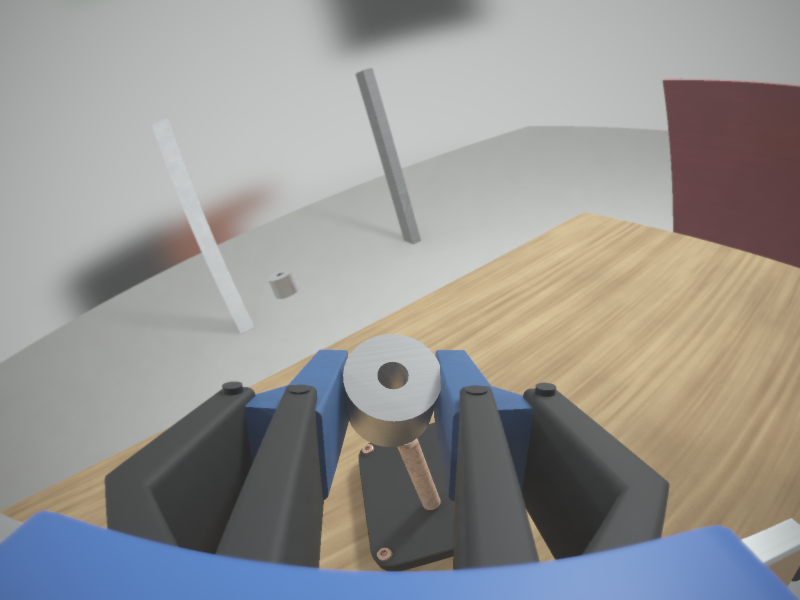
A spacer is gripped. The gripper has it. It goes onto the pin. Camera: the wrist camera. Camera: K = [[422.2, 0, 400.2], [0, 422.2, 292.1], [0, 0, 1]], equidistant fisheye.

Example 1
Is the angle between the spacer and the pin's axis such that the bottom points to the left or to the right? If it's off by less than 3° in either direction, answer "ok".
Left

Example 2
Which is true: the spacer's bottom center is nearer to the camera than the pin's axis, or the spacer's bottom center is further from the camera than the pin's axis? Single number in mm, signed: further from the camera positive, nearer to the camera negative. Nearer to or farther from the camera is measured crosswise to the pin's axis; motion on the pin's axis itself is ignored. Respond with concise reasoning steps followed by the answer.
Bottom at (389, 407), pin at (406, 439)
Gap along the axis ≈ 19.1 mm
Pushed straight on, it lands at (405, 447)
Its miss has a component of 7.4 px nearer to the camera
Scale that way ≈ 2.13 px/mm
Offset = 7.4 / 2.13 = 3.5 mm
So: -3.5

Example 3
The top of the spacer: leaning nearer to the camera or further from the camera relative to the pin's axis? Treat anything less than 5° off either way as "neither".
Nearer
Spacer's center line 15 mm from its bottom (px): (392, 384)
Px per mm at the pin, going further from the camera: 2.1
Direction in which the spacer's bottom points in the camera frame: [-0.07, 0.64, 0.77]
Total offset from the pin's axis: 3.6 mm
